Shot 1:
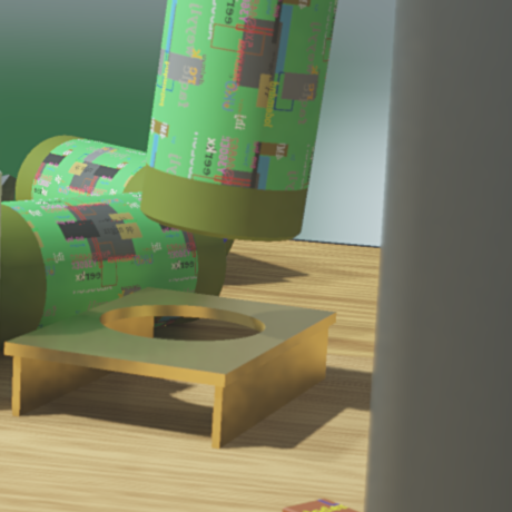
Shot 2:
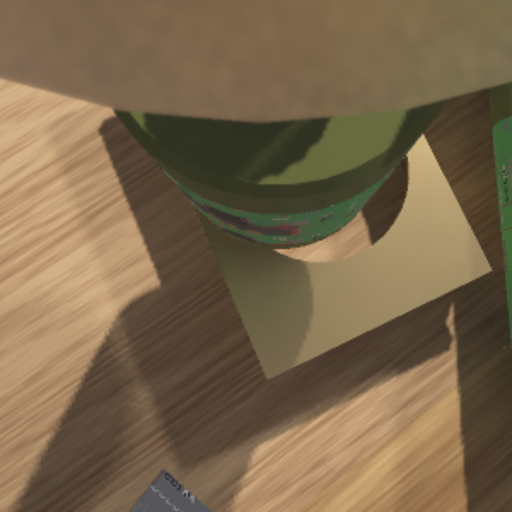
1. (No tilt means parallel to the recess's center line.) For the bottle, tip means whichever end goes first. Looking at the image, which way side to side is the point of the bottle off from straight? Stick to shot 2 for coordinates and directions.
Right
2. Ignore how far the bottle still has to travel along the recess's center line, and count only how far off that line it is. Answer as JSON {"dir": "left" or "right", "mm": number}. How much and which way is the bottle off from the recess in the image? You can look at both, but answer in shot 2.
{"dir": "left", "mm": 17.1}
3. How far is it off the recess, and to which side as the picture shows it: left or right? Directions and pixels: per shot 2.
17.1 mm to the left
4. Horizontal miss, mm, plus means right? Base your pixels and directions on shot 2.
-17.1 mm
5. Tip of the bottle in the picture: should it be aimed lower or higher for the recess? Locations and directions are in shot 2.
lower
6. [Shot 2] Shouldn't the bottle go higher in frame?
Yes
